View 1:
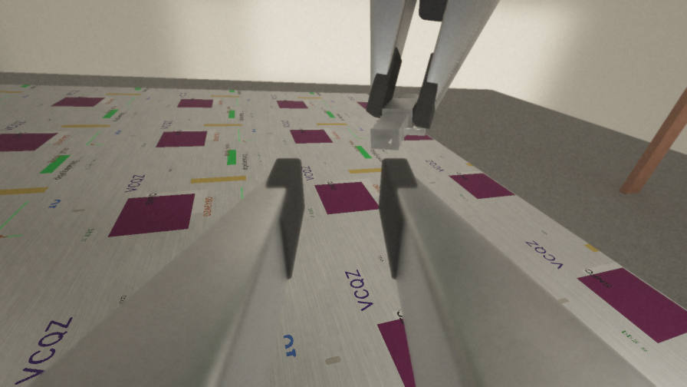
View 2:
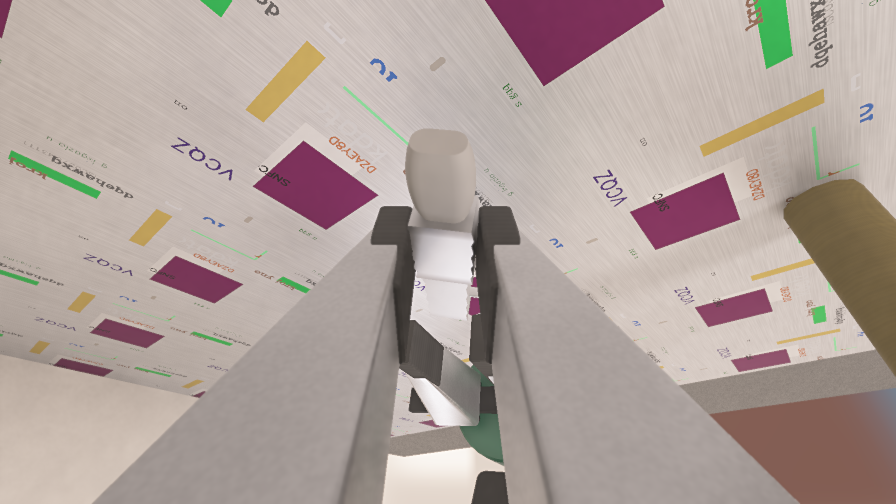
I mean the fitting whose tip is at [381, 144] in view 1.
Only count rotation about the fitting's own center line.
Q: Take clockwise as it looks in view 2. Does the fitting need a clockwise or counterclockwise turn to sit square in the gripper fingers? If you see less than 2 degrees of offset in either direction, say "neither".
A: Counterclockwise
